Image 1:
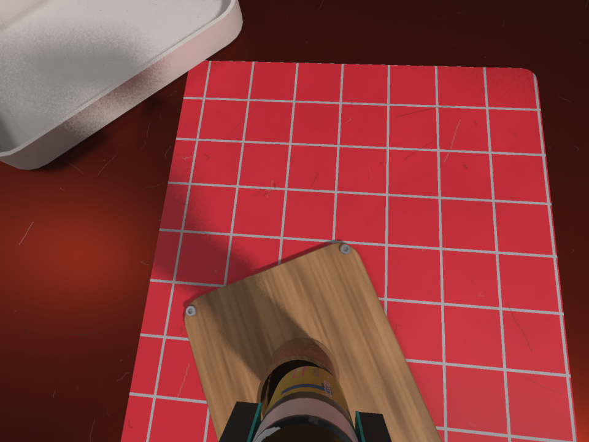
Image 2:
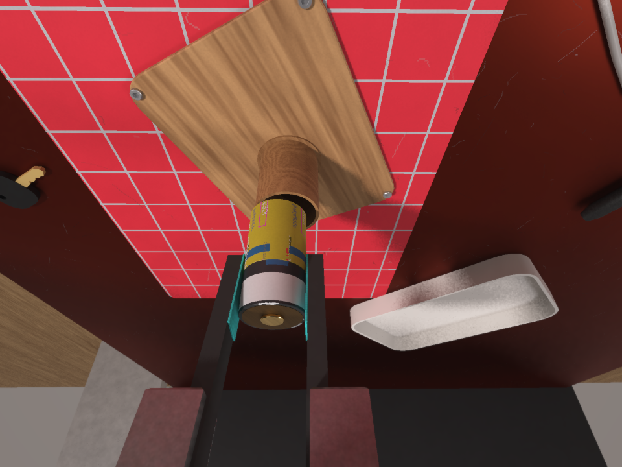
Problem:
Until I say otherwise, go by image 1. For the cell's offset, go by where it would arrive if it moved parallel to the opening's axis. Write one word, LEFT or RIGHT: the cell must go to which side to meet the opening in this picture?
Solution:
LEFT

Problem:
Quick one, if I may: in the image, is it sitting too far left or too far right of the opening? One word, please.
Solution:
right
